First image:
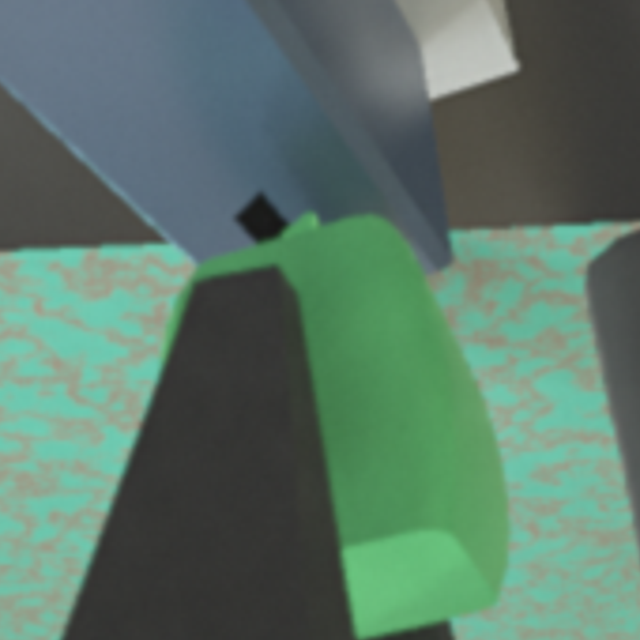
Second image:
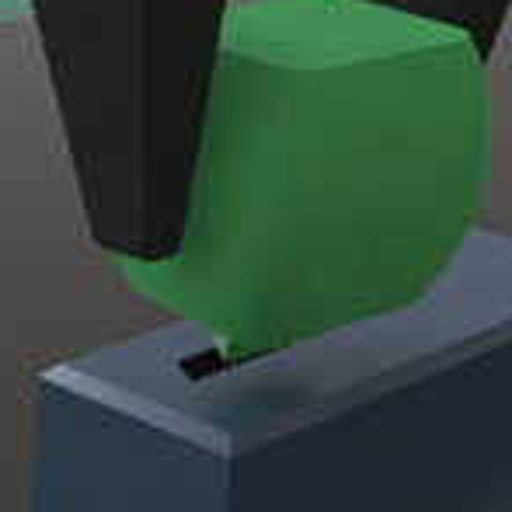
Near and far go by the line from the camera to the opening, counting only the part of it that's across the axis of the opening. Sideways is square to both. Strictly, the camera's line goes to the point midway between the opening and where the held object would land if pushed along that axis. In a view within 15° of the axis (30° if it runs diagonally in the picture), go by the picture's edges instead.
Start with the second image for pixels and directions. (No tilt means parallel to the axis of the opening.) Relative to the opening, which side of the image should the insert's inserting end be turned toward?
Right
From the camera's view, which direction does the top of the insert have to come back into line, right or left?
Left
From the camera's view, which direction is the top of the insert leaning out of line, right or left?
Right
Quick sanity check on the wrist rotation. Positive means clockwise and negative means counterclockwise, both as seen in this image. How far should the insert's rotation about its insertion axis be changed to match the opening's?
-6°
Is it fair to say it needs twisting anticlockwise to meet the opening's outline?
Yes
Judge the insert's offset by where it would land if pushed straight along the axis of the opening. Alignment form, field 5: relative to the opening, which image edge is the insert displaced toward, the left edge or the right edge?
Right edge
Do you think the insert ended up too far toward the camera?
Yes
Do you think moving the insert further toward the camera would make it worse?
Yes
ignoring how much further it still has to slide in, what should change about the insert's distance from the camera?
make it farther
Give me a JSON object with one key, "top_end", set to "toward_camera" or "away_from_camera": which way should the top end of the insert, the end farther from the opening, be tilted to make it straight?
{"top_end": "away_from_camera"}
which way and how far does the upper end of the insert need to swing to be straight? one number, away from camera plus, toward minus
+3°
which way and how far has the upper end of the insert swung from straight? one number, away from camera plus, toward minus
-3°
